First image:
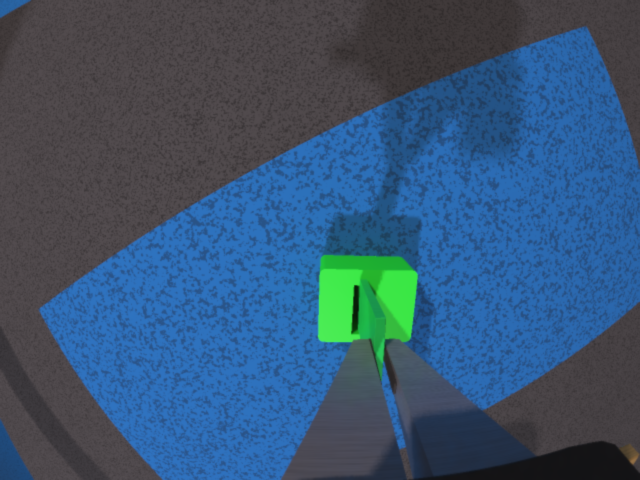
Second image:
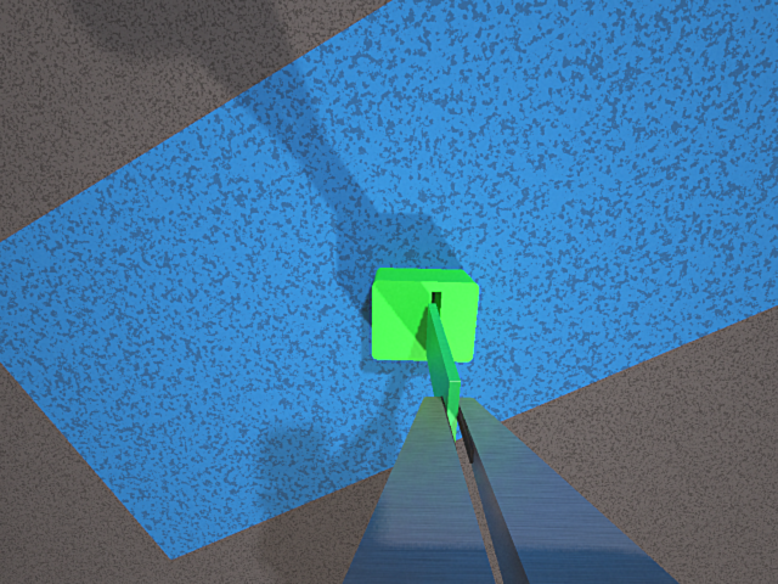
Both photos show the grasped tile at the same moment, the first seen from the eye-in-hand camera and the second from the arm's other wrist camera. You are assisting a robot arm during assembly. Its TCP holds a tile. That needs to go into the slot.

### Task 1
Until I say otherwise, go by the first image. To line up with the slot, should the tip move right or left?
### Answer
left
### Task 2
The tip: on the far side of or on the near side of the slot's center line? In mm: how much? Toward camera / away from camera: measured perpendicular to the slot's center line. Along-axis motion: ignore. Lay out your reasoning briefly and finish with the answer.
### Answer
The first image: tip at (362, 304), slot at (357, 310)
The second image: tip at (430, 328), slot at (435, 319)
Let g be the gap along the axis, d the offset away from the first image's camera, and s the offset to the right in the first image
s ≈ 4.0 mm
In the first image it looks -2.7 mm out along the axis: 0.39 g + 0.92 d - 0.02 s = -2.7
In the second image it looks 4.3 mm out along the axis: 0.35 g - 0.94 d - 0.06 s = 4.3
Solving: g = 2.5 mm, d = -3.9 mm
Final answer: 3.9 mm to the near side
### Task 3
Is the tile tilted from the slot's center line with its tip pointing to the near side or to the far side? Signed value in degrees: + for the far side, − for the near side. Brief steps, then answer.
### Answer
Tip at (362, 304)
50 mm back along its center line: (371, 333)
If it were straight, that would be at (372, 342)
The difference has a component of 8.7 px to the near side
At about 1.87 px/mm, that's 8.7 / 1.87 = 4.7 mm
Its rear end leans asin(4.7 / 50) = 5° that way, so its tip points to the far side
Final answer: 5
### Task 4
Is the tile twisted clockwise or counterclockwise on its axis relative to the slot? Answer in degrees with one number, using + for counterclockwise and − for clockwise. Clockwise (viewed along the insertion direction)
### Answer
1
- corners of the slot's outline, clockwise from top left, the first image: (353, 285), (363, 285), (360, 334), (351, 334)
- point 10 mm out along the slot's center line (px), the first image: (358, 316)
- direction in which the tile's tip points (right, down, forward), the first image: [0.03, -0.09, 1.00]
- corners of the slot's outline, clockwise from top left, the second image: (431, 291), (442, 291), (438, 345), (428, 345)
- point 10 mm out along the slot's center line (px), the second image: (437, 325)
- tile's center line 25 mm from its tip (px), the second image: (435, 350)
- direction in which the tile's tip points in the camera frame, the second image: [0.00, -0.35, 0.94]
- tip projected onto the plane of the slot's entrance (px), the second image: (430, 327)
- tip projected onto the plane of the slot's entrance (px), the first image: (361, 303)
